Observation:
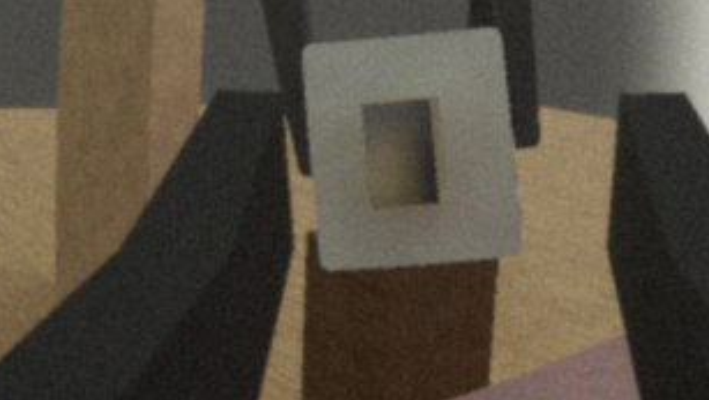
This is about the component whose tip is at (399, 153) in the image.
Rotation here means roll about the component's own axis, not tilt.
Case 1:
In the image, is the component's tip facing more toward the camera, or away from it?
toward
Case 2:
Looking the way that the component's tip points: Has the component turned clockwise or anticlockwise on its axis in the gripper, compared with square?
anticlockwise
